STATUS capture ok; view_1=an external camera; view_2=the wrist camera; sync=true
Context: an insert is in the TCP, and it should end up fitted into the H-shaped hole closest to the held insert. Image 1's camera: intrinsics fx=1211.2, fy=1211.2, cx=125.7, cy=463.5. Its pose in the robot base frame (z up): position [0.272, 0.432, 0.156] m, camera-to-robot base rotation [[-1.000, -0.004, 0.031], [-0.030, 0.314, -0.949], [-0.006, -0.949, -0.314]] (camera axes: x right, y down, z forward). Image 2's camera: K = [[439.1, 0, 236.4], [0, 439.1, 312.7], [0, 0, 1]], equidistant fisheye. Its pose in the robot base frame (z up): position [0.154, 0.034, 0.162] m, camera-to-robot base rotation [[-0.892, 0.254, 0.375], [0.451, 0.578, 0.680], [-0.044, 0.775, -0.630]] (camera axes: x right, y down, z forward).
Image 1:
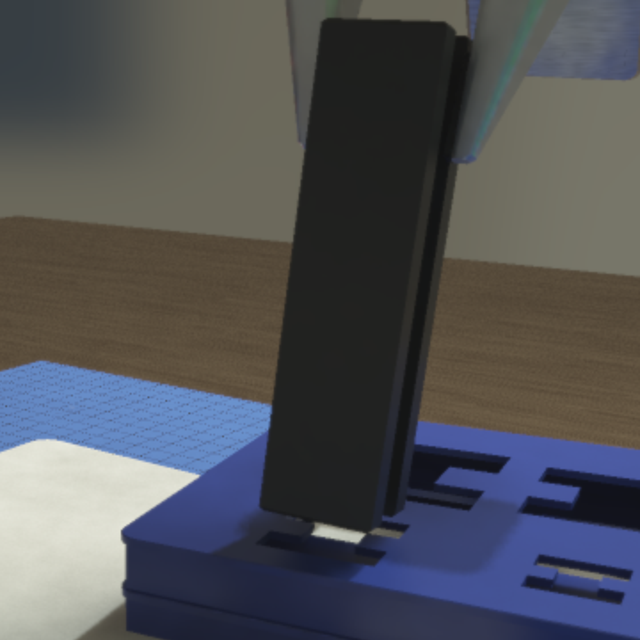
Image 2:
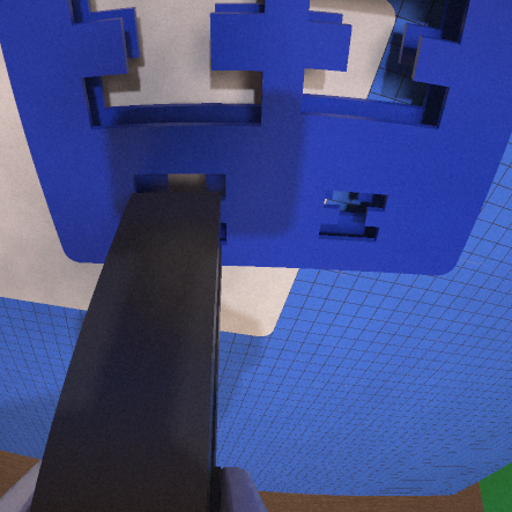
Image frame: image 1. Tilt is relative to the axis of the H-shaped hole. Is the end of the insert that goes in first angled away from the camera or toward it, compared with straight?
toward

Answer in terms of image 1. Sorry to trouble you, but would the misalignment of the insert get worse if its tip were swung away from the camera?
No

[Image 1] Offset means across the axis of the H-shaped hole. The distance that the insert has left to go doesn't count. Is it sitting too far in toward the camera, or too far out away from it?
Too far in toward the camera

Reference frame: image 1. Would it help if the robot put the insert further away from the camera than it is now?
Yes

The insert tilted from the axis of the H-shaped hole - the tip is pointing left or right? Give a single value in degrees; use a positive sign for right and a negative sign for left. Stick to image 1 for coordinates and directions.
-5

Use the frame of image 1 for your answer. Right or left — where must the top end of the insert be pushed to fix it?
It must be pushed to the left.
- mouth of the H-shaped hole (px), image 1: (334, 534)
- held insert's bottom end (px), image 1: (332, 511)
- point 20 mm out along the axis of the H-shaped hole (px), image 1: (337, 466)
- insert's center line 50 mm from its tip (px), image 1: (358, 332)
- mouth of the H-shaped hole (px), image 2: (181, 211)
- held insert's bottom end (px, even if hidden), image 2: (179, 227)
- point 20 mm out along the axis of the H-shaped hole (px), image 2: (174, 246)
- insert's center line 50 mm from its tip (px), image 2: (162, 322)
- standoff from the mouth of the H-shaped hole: 7.5 mm
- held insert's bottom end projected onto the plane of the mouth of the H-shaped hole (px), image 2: (181, 215)
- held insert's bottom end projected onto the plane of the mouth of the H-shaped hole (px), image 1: (331, 536)
